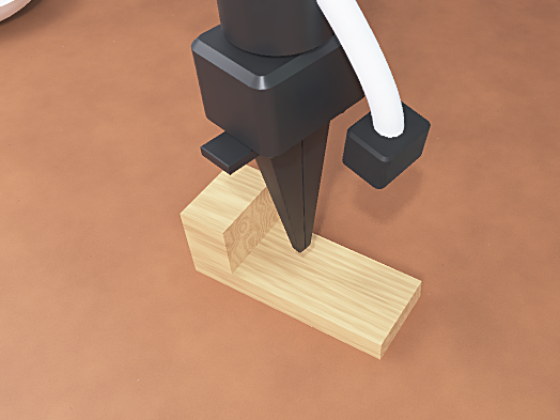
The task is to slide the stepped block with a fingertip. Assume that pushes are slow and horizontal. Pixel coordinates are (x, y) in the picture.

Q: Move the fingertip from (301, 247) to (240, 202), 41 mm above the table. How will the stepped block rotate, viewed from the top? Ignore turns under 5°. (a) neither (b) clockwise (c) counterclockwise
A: a
